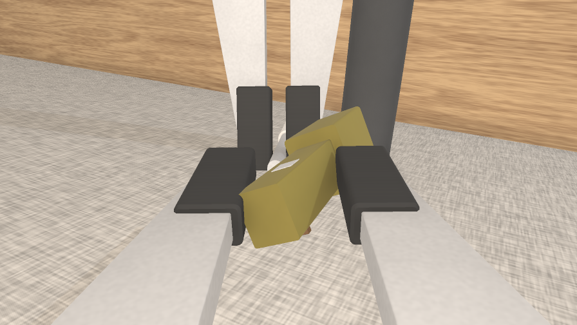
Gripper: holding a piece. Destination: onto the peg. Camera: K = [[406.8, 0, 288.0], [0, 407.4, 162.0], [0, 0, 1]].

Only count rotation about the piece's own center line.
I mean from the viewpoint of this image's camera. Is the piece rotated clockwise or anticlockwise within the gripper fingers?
anticlockwise
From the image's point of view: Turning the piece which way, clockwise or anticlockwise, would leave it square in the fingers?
clockwise
